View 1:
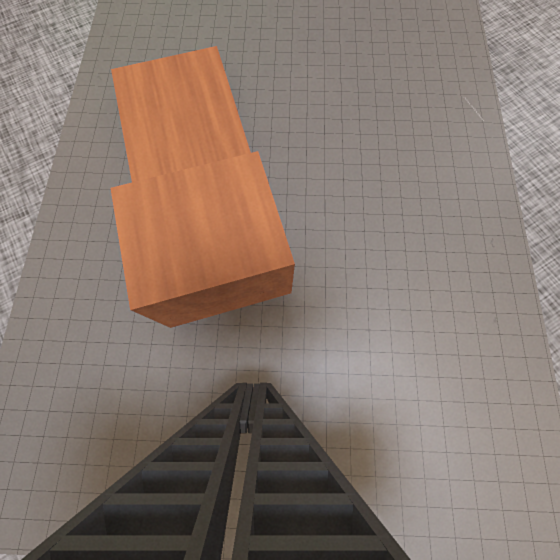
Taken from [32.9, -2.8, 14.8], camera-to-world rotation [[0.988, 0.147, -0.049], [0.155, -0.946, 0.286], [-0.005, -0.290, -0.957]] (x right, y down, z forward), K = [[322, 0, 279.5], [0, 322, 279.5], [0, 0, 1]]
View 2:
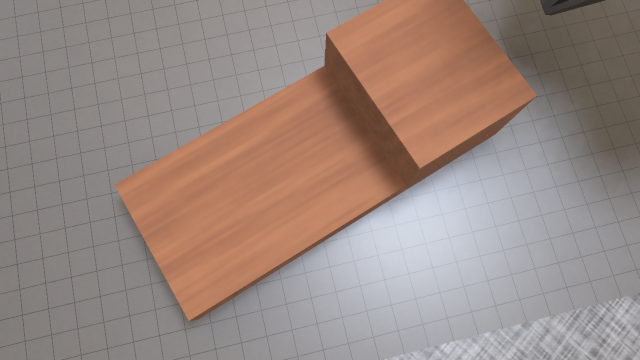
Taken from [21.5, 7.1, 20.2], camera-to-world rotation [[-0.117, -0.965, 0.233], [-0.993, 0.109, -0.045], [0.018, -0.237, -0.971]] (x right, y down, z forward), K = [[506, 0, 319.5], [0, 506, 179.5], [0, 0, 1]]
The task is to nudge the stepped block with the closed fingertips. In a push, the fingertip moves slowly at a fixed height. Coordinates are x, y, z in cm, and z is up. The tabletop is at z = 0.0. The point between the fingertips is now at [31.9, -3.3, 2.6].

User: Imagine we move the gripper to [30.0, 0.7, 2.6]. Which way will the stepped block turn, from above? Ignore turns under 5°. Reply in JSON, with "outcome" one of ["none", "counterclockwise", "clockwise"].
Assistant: {"outcome": "none"}
